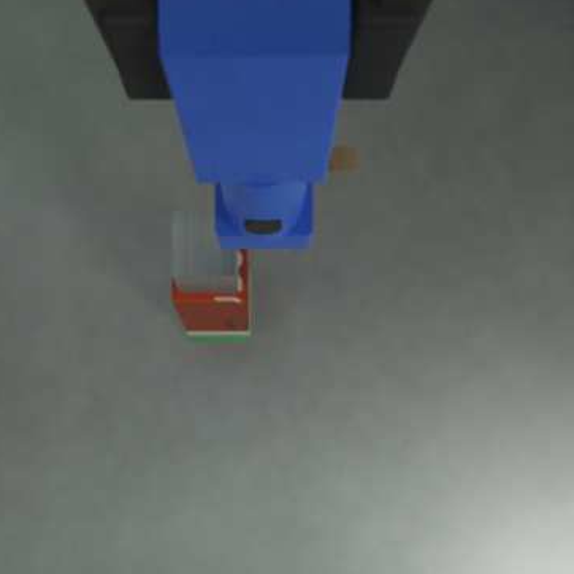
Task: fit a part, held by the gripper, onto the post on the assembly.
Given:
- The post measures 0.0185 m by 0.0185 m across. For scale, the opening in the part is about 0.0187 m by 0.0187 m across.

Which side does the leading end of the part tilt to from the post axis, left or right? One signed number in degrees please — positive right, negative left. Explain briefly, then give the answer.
Leading end at (264, 202)
50 mm back along its center line: (260, 94)
If it were straight, that would be at (267, 87)
The difference has a component of 7.9 px left
At about 5.76 px/mm, that's 7.9 / 5.76 = 1.4 mm
Its rear end leans asin(1.4 / 50) = 2° that way, so its leading end points right
Final answer: 2

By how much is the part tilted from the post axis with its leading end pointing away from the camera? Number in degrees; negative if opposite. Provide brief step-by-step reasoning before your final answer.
If it were straight, the part would be seen about 22° from end-on
It's seen about 20° from end-on
Its rear end leans 22 - 20 = 2° toward the camera, so its leading end points away from the camera
Final answer: 2

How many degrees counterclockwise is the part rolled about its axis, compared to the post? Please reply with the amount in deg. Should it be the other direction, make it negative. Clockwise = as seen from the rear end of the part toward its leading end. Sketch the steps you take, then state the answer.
Across its leading end, its midline runs from (218, 203) to (310, 202)
Matched to the post, that would run from (218, 203) to (310, 202)
So it's rolled about 0°
Final answer: 0
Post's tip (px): (204, 243)
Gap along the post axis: 24.7 mm
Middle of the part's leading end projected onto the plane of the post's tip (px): (263, 237)
